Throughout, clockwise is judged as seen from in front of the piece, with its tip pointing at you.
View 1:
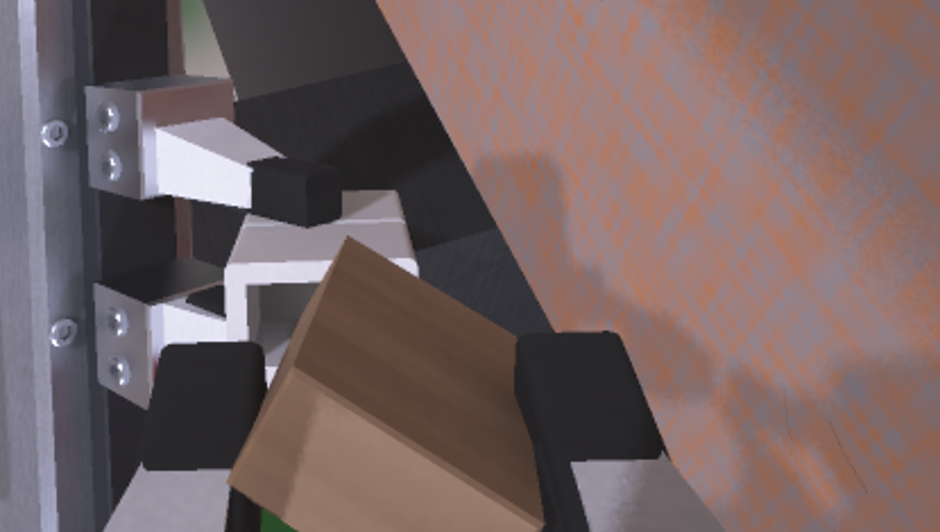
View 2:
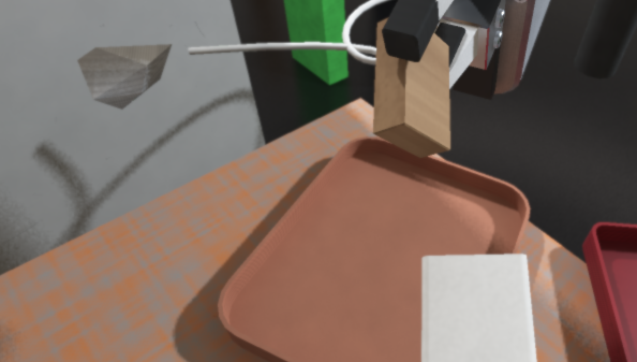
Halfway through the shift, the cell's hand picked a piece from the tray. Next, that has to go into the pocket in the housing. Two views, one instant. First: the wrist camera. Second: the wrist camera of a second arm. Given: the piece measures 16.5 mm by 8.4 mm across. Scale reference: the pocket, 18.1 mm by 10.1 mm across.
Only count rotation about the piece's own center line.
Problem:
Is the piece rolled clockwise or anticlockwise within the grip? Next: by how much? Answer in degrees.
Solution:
31° anticlockwise
